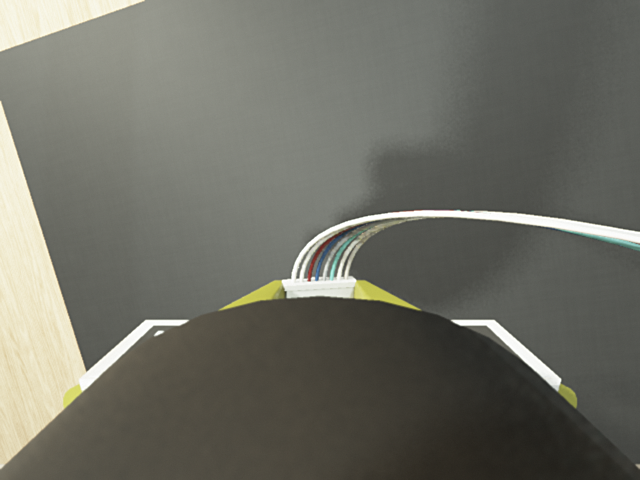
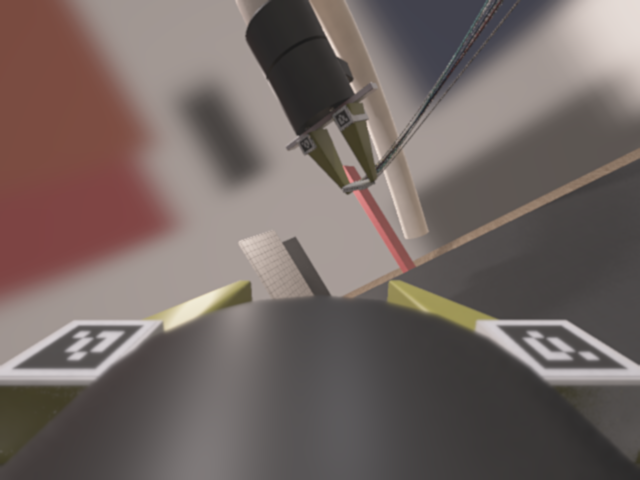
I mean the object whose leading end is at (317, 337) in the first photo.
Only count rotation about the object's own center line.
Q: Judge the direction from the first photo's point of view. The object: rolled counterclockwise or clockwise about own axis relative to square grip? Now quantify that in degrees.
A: 16° counterclockwise

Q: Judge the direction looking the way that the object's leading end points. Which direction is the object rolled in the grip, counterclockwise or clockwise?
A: counterclockwise

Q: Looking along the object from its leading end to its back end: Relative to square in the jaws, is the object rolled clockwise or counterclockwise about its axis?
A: clockwise

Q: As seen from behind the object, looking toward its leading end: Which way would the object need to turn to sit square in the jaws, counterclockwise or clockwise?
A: clockwise
